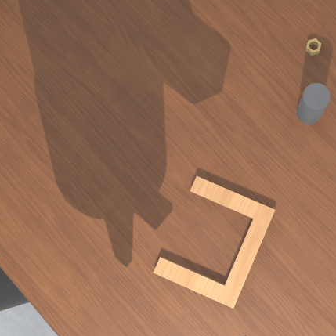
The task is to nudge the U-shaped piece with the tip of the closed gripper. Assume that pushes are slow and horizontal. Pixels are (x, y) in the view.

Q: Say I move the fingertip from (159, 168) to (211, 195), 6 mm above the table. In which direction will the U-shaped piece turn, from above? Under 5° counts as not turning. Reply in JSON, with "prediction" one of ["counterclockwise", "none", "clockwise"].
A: {"prediction": "clockwise"}
